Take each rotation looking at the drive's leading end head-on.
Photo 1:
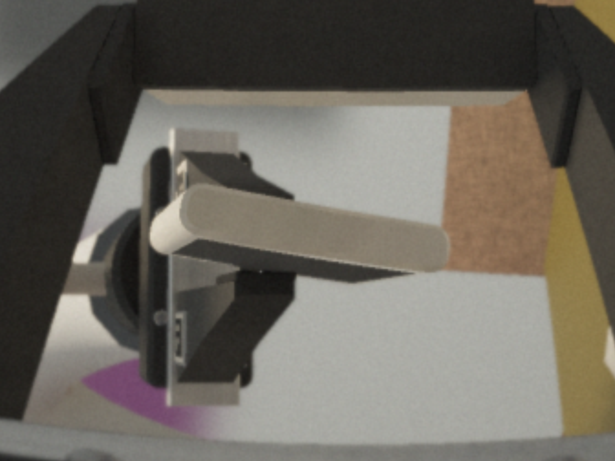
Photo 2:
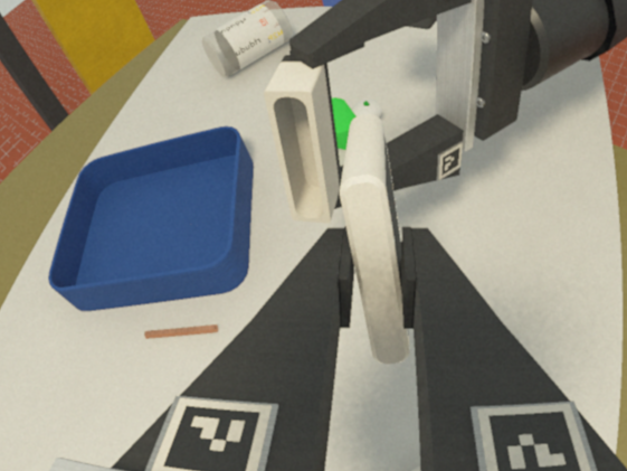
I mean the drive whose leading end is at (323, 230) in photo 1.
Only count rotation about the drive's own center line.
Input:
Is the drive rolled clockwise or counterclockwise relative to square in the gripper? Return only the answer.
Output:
clockwise
